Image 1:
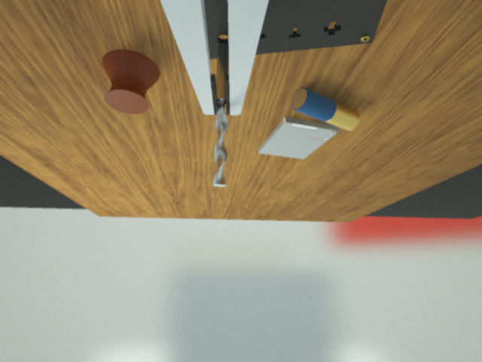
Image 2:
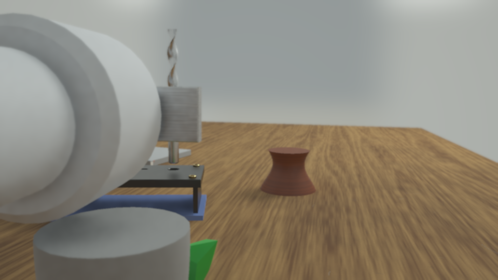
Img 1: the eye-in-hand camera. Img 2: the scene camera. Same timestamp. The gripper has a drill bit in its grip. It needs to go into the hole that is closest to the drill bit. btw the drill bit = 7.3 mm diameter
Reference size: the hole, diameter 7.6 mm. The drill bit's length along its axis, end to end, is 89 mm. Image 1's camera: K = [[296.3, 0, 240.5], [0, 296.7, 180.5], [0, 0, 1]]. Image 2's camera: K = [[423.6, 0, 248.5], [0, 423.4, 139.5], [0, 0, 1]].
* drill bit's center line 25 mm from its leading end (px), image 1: (222, 81)
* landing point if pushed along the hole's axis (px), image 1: (223, 41)
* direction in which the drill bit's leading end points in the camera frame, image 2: [-0.01, 0.99, 0.13]
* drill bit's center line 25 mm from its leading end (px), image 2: (173, 126)
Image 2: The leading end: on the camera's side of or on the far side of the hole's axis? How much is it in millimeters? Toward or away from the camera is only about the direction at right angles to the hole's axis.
0.7 mm to the far side
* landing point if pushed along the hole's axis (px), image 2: (173, 168)
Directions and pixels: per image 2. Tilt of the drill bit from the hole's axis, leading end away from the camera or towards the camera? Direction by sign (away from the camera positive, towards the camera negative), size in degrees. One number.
0
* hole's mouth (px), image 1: (223, 40)
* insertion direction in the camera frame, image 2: [-0.01, 0.99, 0.13]
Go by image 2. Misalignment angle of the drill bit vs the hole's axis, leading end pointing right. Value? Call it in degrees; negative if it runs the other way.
0
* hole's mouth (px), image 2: (173, 169)
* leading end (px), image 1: (223, 46)
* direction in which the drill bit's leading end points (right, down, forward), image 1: [0.00, -0.94, 0.33]
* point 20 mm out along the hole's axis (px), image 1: (222, 67)
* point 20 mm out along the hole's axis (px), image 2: (173, 140)
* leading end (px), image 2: (173, 162)
